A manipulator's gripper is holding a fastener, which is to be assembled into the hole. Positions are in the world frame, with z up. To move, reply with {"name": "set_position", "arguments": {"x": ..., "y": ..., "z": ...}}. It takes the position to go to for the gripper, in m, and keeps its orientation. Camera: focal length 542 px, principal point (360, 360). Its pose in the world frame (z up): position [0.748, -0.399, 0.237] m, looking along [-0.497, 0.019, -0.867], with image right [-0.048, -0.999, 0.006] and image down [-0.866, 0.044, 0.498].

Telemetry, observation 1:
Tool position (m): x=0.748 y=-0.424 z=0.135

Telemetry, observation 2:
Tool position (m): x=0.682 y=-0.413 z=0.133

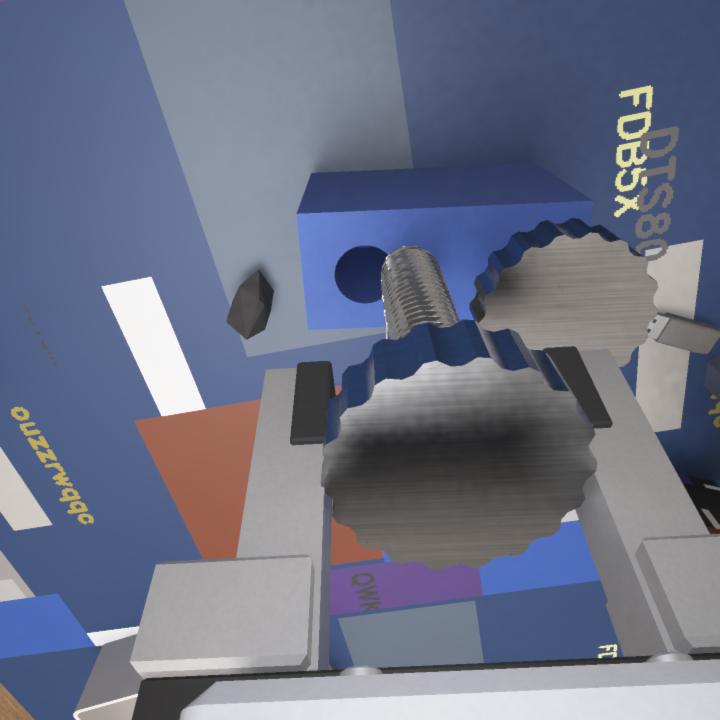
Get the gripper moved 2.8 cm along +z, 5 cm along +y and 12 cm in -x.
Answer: {"name": "set_position", "arguments": {"x": 0.562, "y": -0.363, "z": 0.161}}
